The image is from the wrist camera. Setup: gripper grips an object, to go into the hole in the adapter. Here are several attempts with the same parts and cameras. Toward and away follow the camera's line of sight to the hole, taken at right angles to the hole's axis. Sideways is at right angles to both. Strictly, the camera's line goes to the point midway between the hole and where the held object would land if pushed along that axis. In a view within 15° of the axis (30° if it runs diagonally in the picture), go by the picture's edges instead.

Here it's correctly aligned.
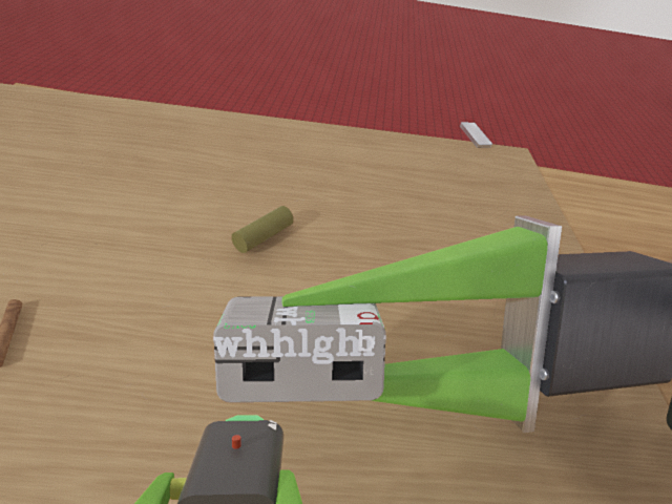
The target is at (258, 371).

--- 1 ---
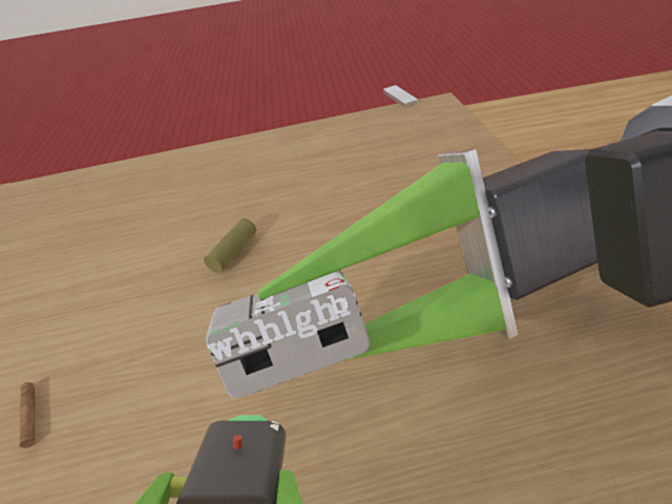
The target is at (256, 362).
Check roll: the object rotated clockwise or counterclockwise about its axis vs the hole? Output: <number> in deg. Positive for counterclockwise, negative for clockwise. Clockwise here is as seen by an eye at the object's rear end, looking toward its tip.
-18
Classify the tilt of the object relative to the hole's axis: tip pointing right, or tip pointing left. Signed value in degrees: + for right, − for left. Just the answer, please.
+8
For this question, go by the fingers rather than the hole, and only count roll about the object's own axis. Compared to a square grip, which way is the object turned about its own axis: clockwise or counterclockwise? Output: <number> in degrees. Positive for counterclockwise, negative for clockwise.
0
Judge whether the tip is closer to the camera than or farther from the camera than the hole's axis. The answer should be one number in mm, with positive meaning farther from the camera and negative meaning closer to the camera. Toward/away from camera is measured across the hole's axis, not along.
-3.5
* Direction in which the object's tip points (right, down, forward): [-0.01, -0.25, 0.97]
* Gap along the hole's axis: 46.2 mm

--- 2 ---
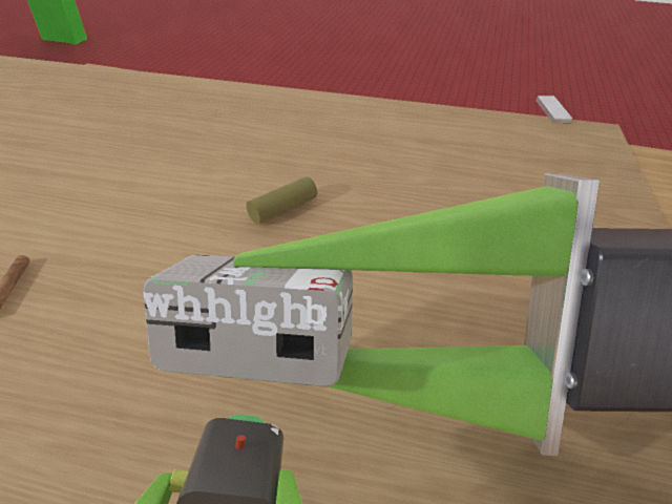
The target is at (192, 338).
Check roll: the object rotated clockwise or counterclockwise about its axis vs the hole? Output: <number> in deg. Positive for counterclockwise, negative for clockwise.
-9
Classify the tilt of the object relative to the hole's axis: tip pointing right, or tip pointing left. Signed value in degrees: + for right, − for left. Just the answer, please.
-10
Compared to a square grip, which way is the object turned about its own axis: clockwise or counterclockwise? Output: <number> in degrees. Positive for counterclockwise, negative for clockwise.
-9
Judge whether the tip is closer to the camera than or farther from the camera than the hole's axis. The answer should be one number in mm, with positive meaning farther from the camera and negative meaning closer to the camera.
+6.3
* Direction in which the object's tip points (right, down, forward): [-0.05, -0.25, 0.97]
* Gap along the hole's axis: 6.4 mm

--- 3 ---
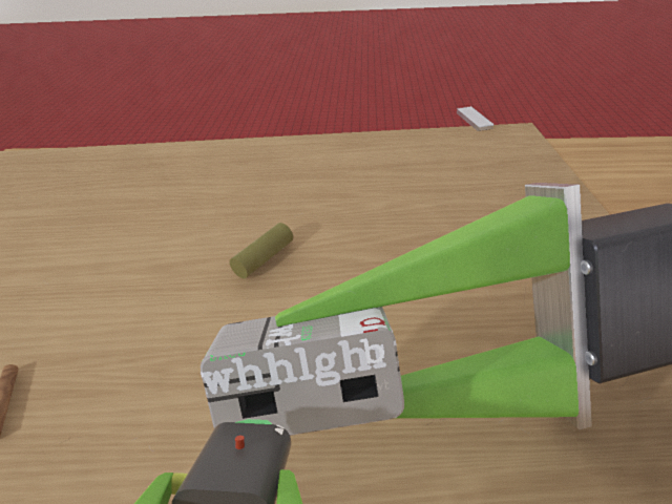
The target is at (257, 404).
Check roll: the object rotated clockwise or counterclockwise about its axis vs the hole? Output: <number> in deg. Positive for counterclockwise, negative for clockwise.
-10
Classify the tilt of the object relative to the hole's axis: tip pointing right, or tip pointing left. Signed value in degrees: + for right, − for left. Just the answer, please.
+6
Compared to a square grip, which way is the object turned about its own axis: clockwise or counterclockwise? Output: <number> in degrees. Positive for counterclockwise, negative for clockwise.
0
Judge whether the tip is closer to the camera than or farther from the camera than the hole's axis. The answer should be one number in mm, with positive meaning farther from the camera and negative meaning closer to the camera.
+2.0
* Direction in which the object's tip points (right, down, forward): [0.08, -0.19, 0.98]
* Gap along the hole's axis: 7.6 mm
